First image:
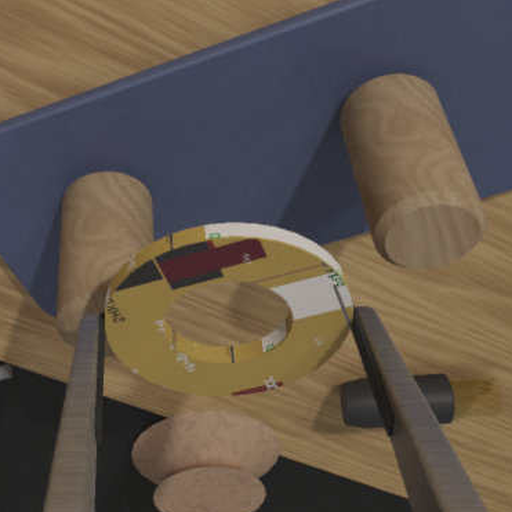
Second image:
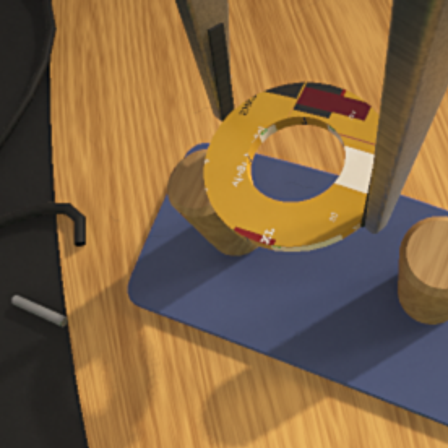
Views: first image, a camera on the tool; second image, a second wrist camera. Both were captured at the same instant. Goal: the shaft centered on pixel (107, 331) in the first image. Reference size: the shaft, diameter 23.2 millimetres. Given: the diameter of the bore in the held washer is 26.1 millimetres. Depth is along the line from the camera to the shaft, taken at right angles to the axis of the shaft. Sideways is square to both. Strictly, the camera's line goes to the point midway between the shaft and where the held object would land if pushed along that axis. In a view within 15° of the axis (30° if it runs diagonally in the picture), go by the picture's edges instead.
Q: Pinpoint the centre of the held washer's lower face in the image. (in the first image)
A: (226, 307)
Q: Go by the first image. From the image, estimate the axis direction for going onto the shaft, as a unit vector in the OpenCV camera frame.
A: [-0.01, -0.67, 0.74]
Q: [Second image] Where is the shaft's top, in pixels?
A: (200, 179)
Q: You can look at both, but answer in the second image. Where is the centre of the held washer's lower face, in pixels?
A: (298, 165)
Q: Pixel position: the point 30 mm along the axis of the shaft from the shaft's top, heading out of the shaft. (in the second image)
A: (159, 130)
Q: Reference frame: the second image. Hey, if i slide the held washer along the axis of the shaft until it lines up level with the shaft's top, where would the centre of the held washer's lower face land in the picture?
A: (304, 180)
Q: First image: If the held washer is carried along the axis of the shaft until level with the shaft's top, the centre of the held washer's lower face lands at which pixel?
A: (222, 272)
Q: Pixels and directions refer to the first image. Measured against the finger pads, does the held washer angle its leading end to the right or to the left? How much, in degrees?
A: 0°
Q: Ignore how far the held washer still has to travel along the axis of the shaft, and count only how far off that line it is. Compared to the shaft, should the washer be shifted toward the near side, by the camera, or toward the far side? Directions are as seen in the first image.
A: Toward the far side, 18.0 mm.
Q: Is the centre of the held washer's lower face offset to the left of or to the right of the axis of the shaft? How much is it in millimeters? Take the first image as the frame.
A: 25.9 mm right
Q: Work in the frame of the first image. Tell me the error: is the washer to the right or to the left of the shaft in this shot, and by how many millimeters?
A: To the right, 25.9 millimeters
